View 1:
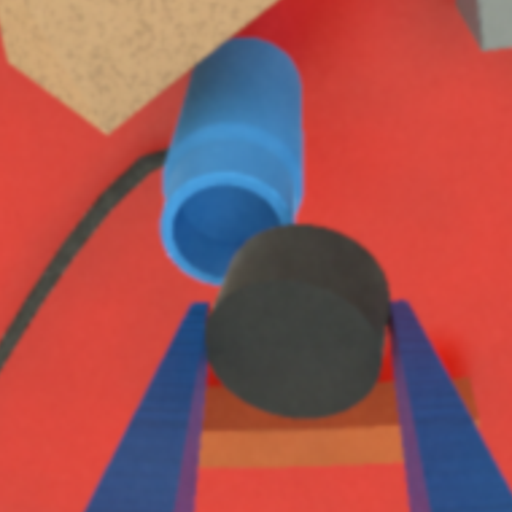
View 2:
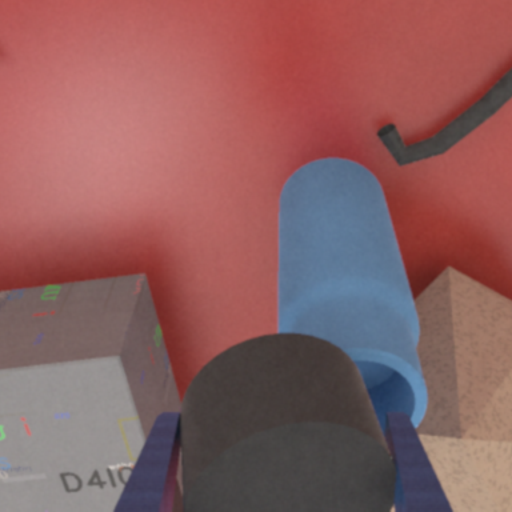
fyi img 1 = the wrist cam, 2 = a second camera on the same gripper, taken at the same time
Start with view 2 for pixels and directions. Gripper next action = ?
Tilt the held cap's rear end 9.8° to the left, pivoting on its leading end. Shift the held cap 16.2 mm to the right and 10.3 mm further from the camera. Then slide it straight on.
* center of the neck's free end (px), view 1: [226, 233]
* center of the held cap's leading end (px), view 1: [307, 293]
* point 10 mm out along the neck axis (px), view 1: [223, 259]
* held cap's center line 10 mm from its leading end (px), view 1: [299, 322]
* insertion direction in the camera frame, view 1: [-0.01, -0.44, 0.90]
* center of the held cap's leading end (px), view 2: [273, 406]
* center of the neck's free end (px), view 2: [357, 405]
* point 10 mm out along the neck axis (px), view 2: [363, 447]
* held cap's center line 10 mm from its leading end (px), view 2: [282, 452]
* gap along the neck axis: 9.0 mm
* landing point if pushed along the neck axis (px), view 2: [274, 370]
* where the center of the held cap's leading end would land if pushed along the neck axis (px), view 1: [307, 268]
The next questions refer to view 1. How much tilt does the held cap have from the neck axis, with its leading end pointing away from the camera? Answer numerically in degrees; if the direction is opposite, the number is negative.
-1.1
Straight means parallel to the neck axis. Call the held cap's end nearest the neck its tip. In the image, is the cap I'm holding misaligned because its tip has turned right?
Yes
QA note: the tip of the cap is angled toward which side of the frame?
Right
